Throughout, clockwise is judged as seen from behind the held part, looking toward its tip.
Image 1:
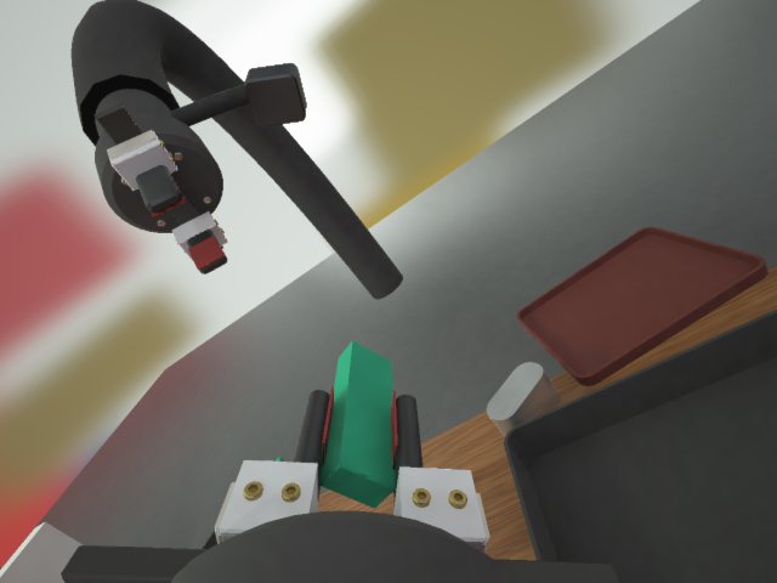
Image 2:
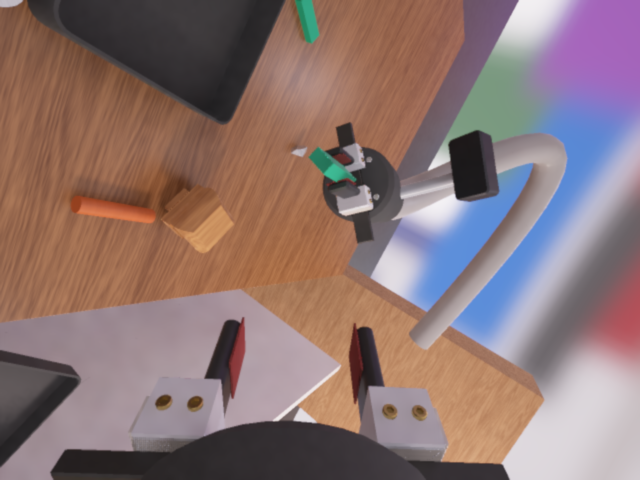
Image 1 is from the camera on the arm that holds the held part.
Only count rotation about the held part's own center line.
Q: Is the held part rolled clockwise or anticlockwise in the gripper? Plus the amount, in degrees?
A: 31° clockwise
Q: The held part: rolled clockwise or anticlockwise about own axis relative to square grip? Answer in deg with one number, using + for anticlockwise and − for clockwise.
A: -31
